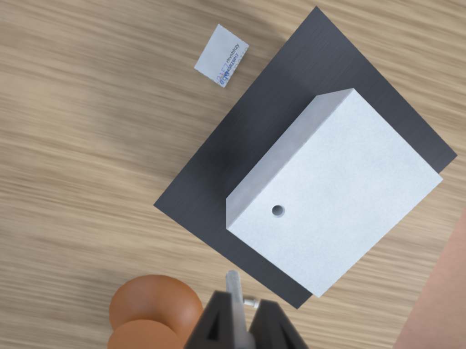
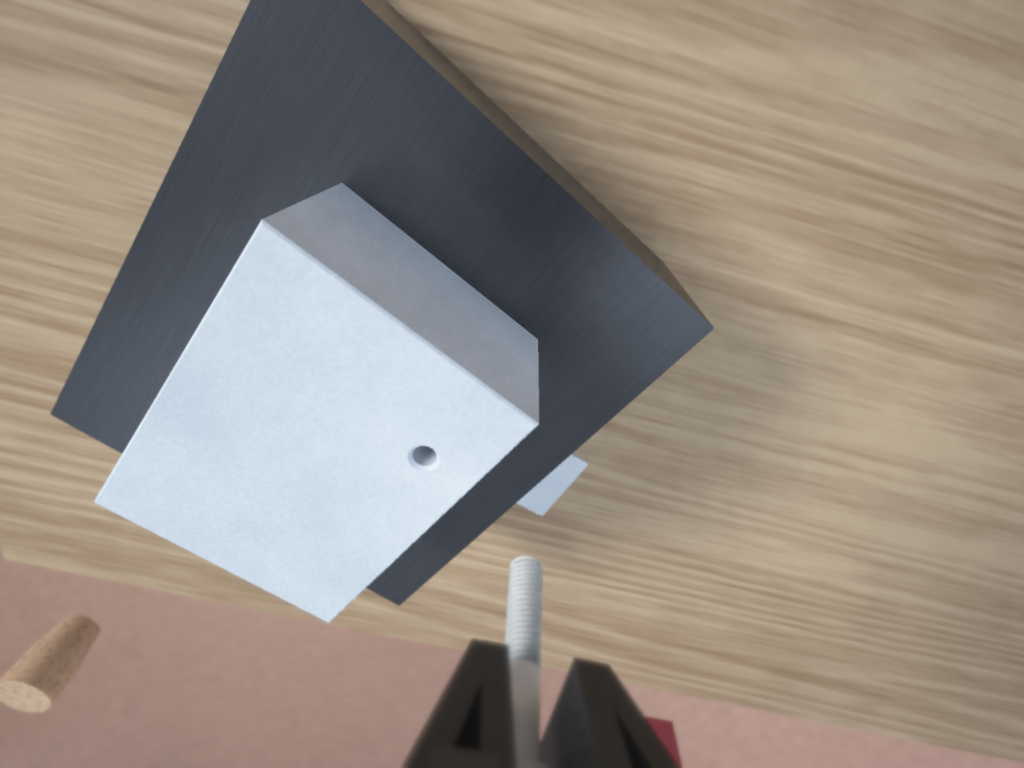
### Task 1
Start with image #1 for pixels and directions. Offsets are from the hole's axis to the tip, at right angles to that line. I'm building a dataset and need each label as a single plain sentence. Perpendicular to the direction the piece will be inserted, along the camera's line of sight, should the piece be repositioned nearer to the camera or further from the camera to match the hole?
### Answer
It should be repositioned nearer to the camera.

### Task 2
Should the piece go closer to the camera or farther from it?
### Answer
Closer

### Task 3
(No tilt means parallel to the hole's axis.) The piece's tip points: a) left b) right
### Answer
a

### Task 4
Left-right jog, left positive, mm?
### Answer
-19.6 mm

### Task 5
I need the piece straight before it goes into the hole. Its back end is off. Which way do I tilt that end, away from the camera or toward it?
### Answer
Away from the camera.
